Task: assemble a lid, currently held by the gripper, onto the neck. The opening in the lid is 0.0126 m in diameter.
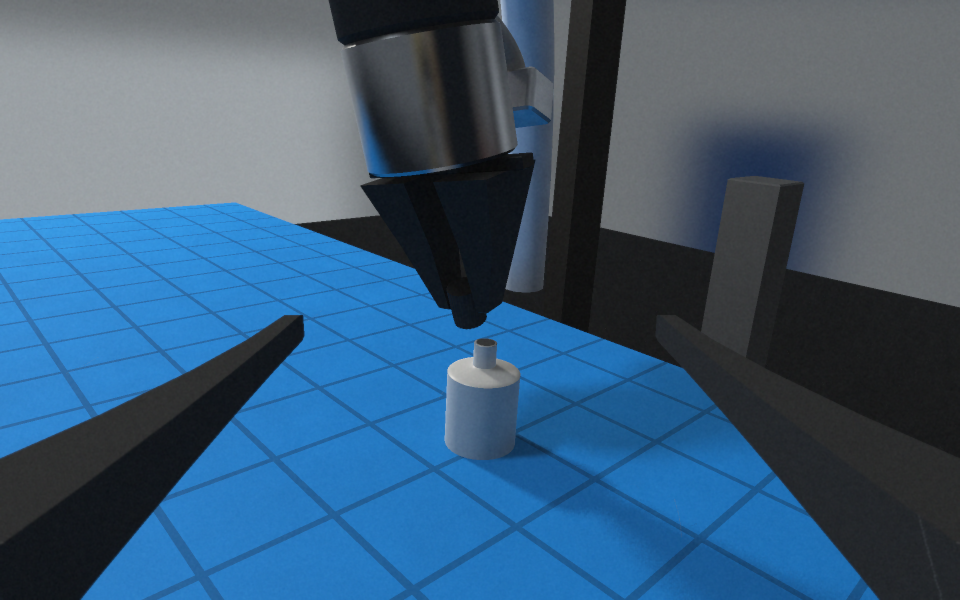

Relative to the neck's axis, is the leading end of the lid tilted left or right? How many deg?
Right, 12.8 degrees

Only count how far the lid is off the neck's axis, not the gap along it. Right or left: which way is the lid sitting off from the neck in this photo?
left

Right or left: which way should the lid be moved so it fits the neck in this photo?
right

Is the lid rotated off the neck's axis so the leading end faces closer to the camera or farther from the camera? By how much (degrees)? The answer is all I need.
Farther, 17.3 degrees

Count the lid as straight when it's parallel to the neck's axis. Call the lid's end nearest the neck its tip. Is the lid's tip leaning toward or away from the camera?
It's leaning away from the camera.

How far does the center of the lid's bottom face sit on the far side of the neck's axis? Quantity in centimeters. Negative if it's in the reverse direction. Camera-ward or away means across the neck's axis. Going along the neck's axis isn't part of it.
1.07

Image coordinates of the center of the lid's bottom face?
(470, 319)

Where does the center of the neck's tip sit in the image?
(485, 342)

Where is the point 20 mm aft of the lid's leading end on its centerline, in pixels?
(463, 288)

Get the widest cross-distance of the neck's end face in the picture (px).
23 px

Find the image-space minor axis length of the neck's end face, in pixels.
9 px

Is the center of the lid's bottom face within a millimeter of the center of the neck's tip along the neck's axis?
No

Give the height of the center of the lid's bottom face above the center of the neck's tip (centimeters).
0.85 cm

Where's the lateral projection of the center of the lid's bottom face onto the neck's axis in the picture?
(486, 327)

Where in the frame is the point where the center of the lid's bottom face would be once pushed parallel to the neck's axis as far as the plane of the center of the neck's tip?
(469, 334)
